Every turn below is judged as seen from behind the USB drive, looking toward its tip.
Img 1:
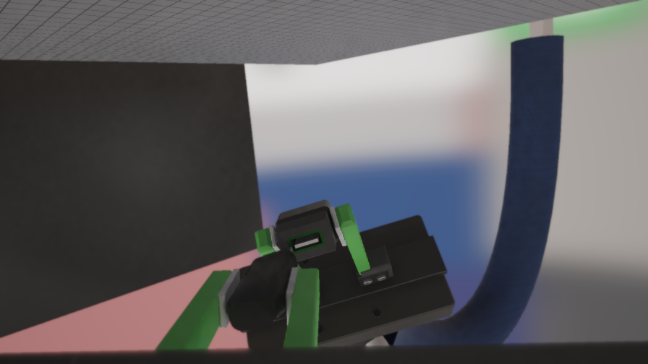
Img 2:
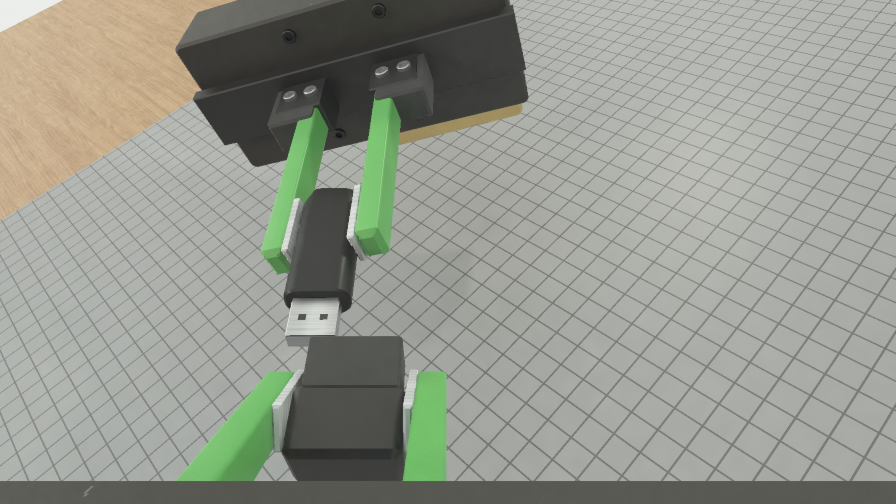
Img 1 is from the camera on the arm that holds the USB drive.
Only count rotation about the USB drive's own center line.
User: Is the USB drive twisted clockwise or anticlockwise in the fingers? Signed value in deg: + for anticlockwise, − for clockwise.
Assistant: 17

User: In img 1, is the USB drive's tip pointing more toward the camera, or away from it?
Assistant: away
